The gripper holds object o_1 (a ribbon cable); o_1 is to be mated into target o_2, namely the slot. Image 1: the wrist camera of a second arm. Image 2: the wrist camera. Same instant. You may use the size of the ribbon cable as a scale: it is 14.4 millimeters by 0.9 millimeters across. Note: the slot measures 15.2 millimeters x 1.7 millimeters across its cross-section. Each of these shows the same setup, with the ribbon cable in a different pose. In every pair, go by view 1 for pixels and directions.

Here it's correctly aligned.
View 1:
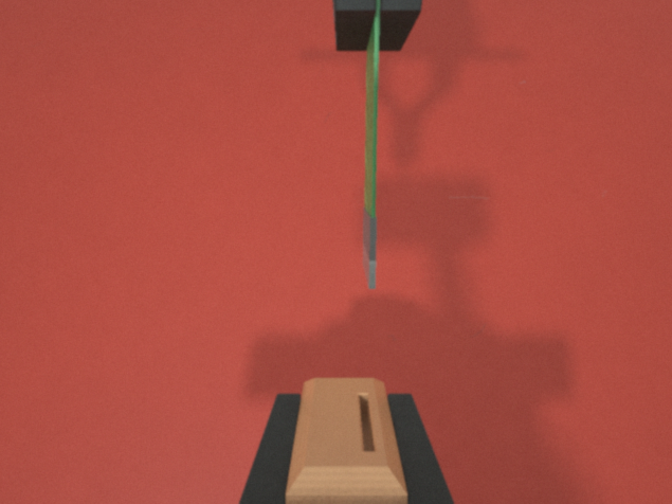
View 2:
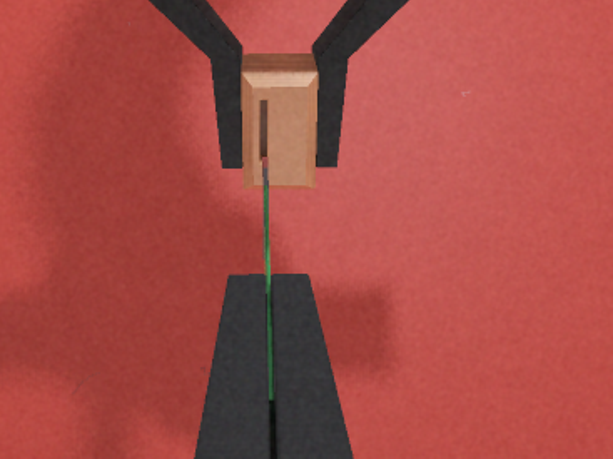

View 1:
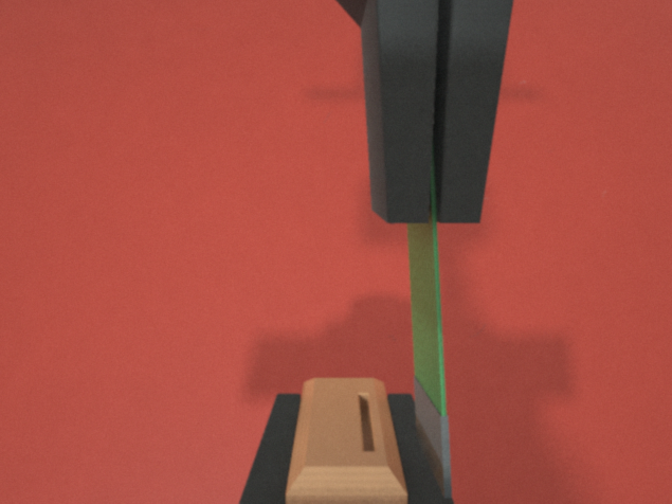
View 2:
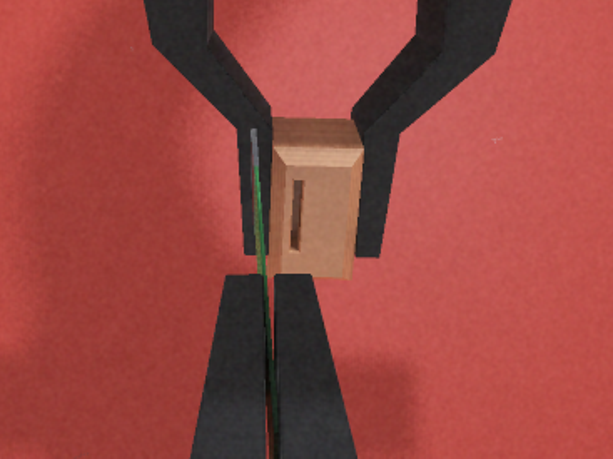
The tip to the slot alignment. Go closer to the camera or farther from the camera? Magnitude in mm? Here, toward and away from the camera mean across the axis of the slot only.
farther, 10.6 mm
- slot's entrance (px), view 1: x=366, y=418
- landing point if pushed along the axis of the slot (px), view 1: x=431, y=473
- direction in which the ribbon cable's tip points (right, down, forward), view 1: [0.05, 1.00, 0.02]
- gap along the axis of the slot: 1.5 mm

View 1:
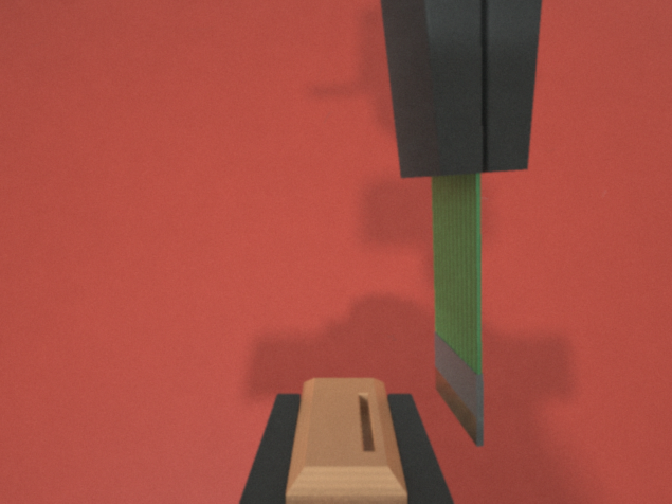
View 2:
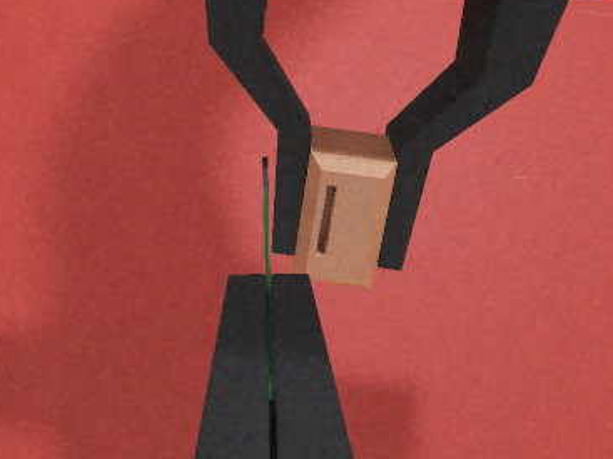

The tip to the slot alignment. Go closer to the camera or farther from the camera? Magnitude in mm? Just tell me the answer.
farther, 5.4 mm
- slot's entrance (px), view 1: x=366, y=418
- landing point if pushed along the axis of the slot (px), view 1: x=454, y=452
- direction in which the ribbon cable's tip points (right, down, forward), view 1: [0.07, 0.98, 0.17]
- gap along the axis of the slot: 6.5 mm

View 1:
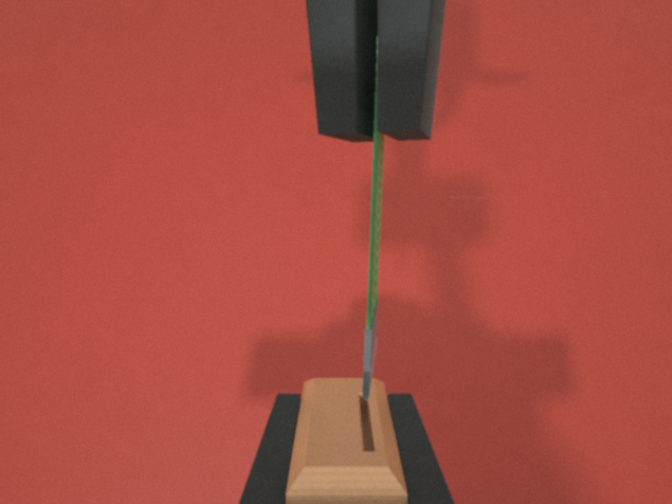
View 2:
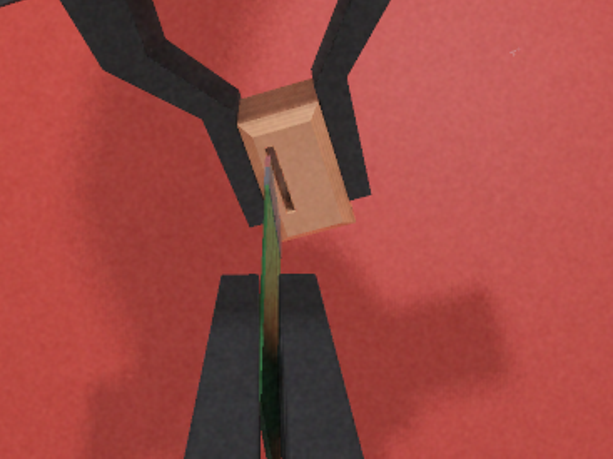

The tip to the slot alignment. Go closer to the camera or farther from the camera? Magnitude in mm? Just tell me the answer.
farther, 4.5 mm
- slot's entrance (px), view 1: x=366, y=418
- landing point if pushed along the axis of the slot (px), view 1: x=368, y=436
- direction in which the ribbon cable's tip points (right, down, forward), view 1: [-0.02, 0.98, 0.21]
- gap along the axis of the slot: 11.3 mm

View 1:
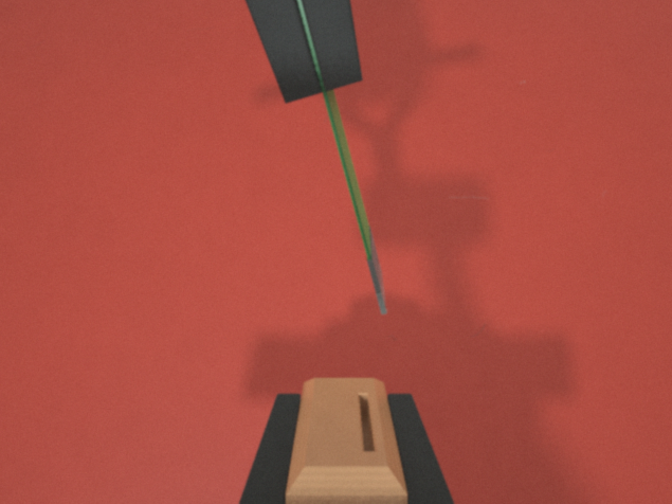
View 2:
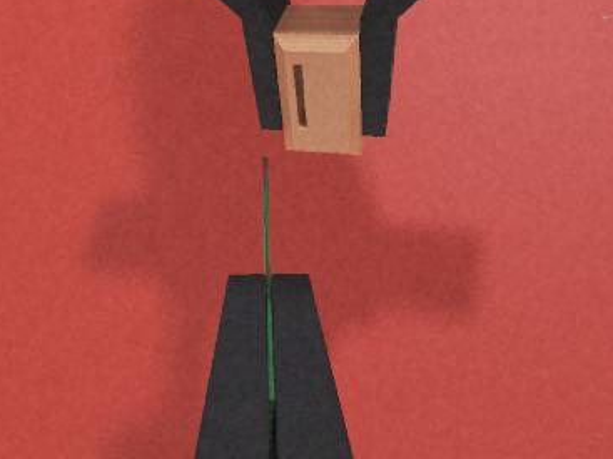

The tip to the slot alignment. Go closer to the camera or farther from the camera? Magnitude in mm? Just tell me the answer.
closer, 7.7 mm
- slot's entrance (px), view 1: x=366, y=418
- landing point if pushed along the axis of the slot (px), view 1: x=379, y=394
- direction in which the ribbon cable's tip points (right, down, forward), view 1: [0.27, 0.89, 0.38]
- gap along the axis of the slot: 20.2 mm

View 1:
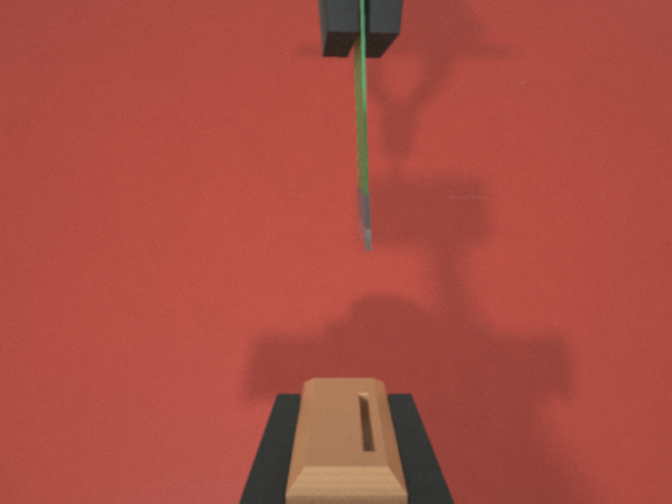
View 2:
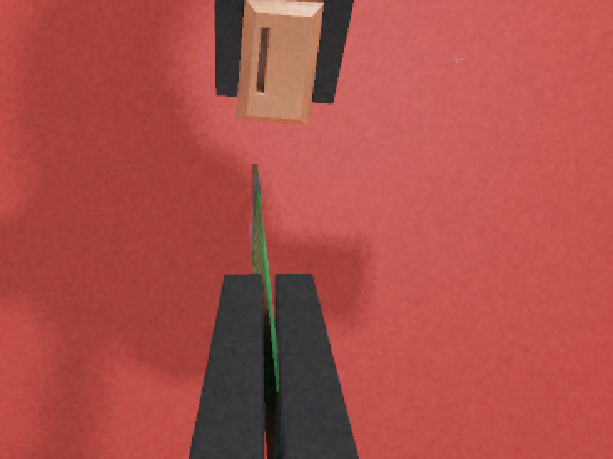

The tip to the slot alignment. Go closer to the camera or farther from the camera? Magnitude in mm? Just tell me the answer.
closer, 16.6 mm
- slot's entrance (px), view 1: x=366, y=418
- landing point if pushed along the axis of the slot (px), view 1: x=362, y=369
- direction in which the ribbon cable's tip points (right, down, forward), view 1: [0.05, 0.96, 0.28]
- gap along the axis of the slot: 27.9 mm
